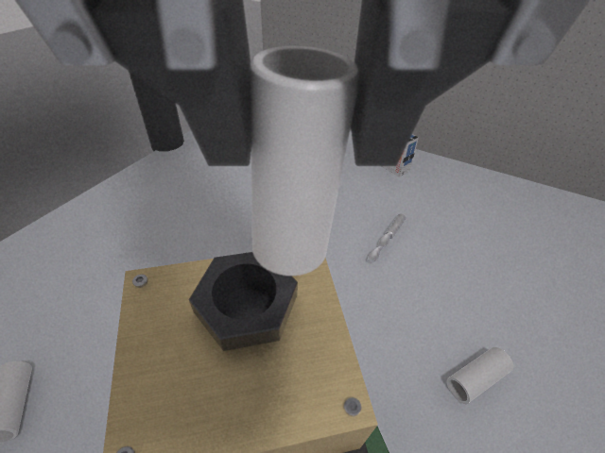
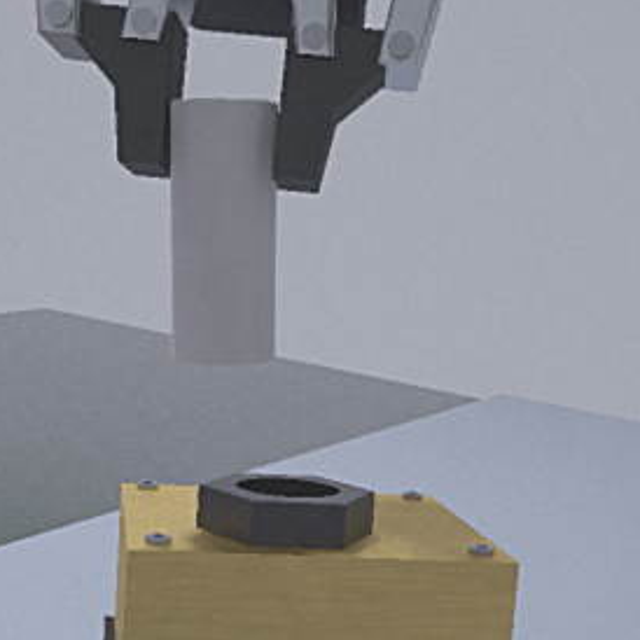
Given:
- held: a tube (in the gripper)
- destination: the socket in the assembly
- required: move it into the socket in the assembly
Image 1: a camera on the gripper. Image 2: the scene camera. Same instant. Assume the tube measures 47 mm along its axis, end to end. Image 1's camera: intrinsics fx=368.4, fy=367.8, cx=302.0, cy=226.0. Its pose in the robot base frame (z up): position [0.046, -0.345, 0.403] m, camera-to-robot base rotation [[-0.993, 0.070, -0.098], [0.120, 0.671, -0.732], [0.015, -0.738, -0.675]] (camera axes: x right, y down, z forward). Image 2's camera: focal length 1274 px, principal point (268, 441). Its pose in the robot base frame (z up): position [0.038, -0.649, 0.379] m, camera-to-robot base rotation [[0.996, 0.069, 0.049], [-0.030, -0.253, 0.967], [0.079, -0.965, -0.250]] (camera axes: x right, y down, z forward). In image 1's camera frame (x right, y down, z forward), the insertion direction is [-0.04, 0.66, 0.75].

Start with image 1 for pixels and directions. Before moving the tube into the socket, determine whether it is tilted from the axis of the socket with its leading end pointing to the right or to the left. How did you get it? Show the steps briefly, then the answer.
Leading end at (289, 246)
30 mm back along its center line: (298, 146)
If it were straight, that would be at (291, 154)
The difference has a component of 8.6 px to the right
At about 4.89 px/mm, that's 8.6 / 4.89 = 1.8 mm
Its back end leans asin(1.8 / 30) = 3° that way, so its leading end points to the left
Final answer: Left
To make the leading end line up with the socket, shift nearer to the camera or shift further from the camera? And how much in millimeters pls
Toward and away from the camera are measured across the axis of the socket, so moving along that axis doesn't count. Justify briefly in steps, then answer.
Image 1: leading end at (289, 246), socket at (244, 289)
Image 2: leading end at (223, 356), socket at (287, 487)
Let g be the gap along the axis, d the offset away from image 1's camera, and s the offset to the right in image 1
s ≈ 13.6 mm
In image 1 it looks 9.0 mm out along the axis: 0.53 g + 0.84 d - 0.09 s = 9.0
In image 2 it looks 23.7 mm out along the axis: 0.98 g - 0.18 d - 0.01 s = 23.7
Solving: g = 23.8 mm, d = -2.8 mm
Final answer: 2.8 mm further
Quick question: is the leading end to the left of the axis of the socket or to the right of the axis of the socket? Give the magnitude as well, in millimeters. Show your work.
Leading end at (289, 246), socket at (244, 289)
Gap along the axis ≈ 23.8 mm
Pushed straight in, it lands at (288, 294)
Its miss has a component of 44.0 px to the right
Scale that way ≈ 3.24 px/mm
Offset = 44.0 / 3.24 = 13.6 mm
Final answer: 13.6 mm right
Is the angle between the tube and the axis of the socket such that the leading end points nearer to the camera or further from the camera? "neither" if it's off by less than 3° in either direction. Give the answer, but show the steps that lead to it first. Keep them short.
If it were straight, the tube would be seen about 38° from end-on
It's seen about 44° from end-on
Its back end leans 44 - 38 = 6° further from the camera, so its leading end points nearer to the camera
Final answer: Nearer
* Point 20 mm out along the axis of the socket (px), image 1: (238, 250)
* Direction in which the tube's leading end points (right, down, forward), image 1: [-0.09, 0.73, 0.68]
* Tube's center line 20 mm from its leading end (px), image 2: (223, 249)
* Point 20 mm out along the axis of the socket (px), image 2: (294, 382)
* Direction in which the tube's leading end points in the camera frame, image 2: [-0.01, 0.97, 0.23]
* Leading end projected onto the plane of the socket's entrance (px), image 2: (216, 480)
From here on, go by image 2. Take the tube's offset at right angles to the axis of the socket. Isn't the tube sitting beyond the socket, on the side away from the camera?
Yes
